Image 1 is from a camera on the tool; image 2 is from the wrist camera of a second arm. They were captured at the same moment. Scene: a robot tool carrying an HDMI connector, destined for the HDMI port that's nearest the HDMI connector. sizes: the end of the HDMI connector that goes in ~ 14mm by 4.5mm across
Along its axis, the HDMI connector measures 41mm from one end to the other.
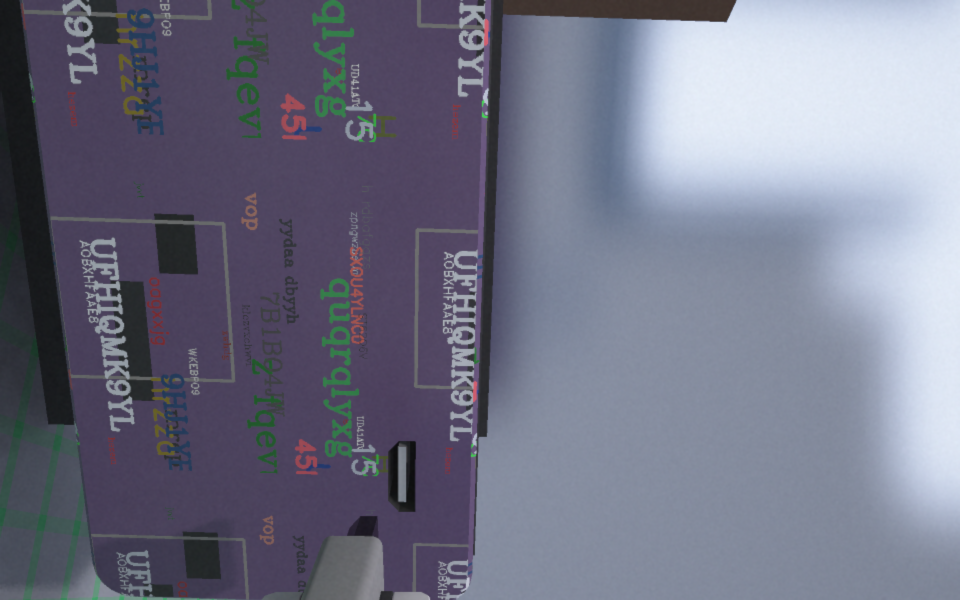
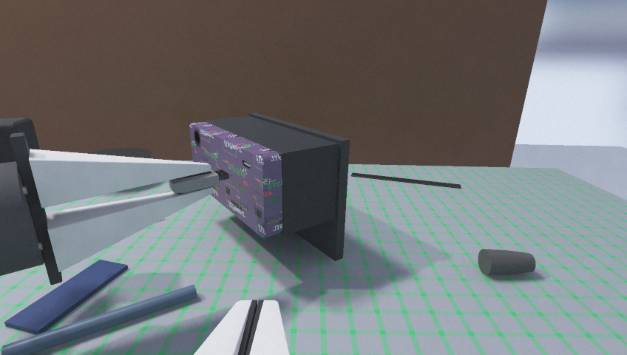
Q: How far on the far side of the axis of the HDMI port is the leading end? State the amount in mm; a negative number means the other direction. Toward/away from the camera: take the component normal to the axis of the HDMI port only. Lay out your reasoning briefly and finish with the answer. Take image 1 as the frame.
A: Image 1: leading end at (365, 554), HDMI port at (401, 476)
Image 2: leading end at (226, 174), HDMI port at (246, 164)
Let g be the gap along the axis, d the offset away from image 1's camera, and s the offset to the right in image 1
s ≈ -3.4 mm
In image 1 it looks 12.7 mm out along the axis: 0.51 g + 0.86 d + 0.02 s = 12.7
In image 2 it looks 16.8 mm out along the axis: 0.91 g - 0.37 d - 0.21 s = 16.8
Solving: g = 19.1 mm, d = 3.5 mm
Answer: 3.5
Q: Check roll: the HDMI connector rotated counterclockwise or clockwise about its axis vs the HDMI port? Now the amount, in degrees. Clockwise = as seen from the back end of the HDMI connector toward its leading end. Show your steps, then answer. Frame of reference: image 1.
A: Across its leading end, its midline runs from (351, 554) to (379, 554)
Matched to the HDMI port, that would run from (351, 553) to (379, 554)
So it's rolled about 2° counterclockwise
Answer: Counterclockwise, 2 degrees
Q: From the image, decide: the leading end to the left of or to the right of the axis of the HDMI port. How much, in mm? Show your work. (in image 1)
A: Leading end at (365, 554), HDMI port at (401, 476)
Gap along the axis ≈ 19.2 mm
Pushed straight in, it lands at (379, 489)
Its miss has a component of 19.1 px left
Scale that way ≈ 5.56 px/mm
Offset = 19.1 / 5.56 = 3.4 mm
Answer: Left, 3.4 mm
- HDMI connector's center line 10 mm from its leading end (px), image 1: (354, 593)
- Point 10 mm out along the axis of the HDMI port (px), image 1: (396, 507)
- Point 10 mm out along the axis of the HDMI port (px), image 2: (235, 166)
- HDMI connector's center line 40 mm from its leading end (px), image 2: (173, 185)
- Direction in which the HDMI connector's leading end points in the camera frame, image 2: [0.81, -0.21, 0.54]
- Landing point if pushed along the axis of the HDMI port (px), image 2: (248, 170)
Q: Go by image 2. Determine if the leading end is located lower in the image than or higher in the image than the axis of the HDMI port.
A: Lower
